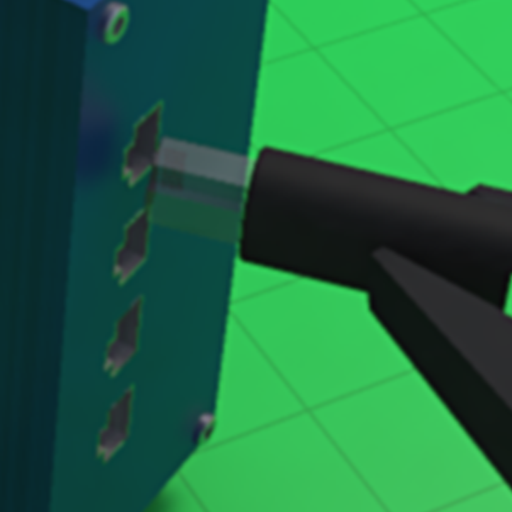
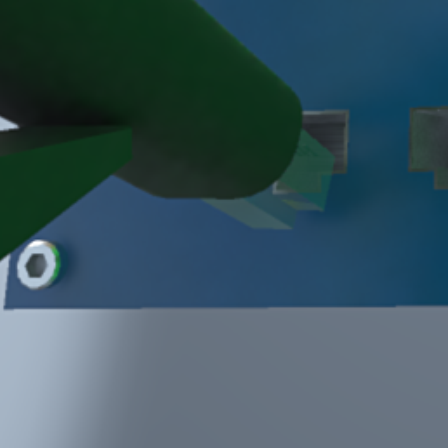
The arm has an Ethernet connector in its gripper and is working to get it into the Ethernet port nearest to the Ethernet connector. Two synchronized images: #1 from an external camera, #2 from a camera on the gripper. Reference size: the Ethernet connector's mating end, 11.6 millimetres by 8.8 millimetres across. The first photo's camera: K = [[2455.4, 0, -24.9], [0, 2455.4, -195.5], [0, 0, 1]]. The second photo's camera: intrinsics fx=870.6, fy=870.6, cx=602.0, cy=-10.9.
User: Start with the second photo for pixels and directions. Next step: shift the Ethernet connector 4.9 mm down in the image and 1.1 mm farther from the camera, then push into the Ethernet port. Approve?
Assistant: Not yet. That move goes the wrong way. Tilt the Ethernet connector's back end 18 degrees down in the image, pivoting on its tip. Move the Ethernet connector 4.9 mm up in the image and 1.1 mm farther from the camera. Then guide it straight in.
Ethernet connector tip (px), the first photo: [153, 179]
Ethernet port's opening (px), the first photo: [145, 144]
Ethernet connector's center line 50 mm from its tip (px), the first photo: [481, 259]
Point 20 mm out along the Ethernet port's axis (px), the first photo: [256, 200]
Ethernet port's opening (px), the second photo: [299, 143]
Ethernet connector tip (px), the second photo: [285, 183]
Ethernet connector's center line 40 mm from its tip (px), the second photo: [62, 30]
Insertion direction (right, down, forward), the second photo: [0.14, 0.21, 0.97]
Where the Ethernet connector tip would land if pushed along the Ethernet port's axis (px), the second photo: [303, 183]
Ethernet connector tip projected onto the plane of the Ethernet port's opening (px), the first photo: [127, 165]
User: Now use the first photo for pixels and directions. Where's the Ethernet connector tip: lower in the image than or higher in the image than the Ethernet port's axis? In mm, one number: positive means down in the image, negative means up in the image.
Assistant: 4.2
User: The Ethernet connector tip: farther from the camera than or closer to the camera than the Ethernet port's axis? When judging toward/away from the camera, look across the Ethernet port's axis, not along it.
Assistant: Closer
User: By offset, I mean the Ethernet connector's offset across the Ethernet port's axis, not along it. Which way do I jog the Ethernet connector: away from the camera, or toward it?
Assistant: away
